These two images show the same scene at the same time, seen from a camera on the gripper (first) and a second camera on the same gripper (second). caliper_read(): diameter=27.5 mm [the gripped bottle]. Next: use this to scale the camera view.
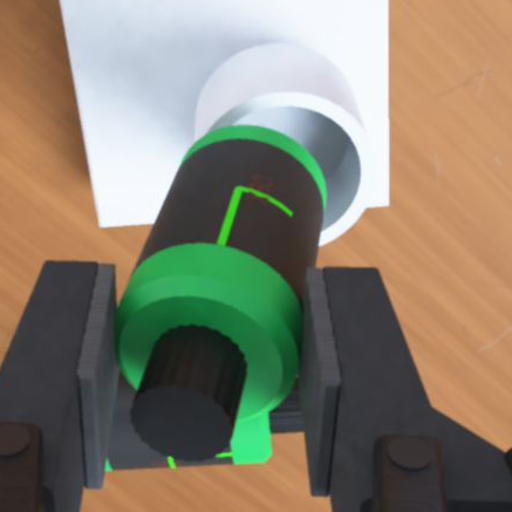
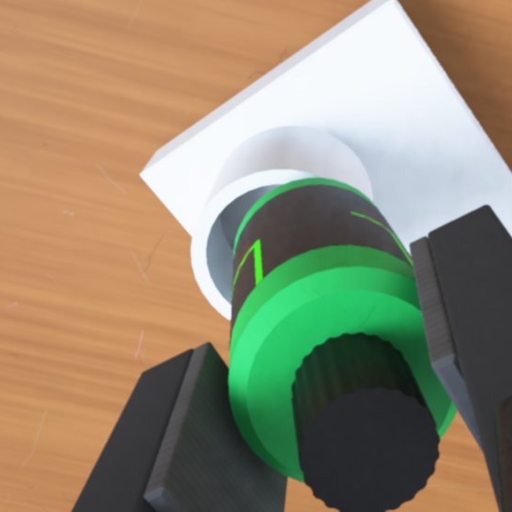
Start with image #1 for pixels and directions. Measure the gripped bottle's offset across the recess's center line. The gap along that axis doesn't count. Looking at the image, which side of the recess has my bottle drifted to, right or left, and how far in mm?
Left, 6.0 mm

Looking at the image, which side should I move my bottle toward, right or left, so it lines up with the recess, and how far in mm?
Right, 6.0 mm

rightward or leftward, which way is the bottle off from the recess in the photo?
leftward

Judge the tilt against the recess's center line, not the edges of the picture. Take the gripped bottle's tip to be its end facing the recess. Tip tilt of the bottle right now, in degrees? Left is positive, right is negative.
-11°

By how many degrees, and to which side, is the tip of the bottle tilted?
11° to the right

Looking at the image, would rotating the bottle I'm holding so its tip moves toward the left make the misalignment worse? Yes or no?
No

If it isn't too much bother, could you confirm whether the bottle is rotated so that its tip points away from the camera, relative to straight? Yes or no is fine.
No
